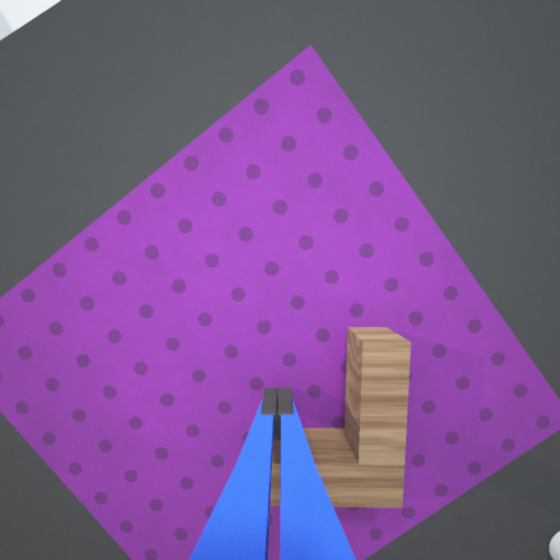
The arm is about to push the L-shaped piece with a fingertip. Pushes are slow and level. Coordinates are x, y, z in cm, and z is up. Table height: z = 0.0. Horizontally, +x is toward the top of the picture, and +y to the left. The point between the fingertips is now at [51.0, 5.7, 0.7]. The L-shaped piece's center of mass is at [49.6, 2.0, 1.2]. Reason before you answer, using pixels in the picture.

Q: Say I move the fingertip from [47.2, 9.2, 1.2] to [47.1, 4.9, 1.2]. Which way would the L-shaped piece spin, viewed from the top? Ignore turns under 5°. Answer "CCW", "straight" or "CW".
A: Center of mass: [348, 430]
Path: [212, 469] to [291, 472]
Looking along the push, its line passes 2.6 cm right of the center of mass.
Pushing on the right turns it counterclockwise.
Answer: CCW
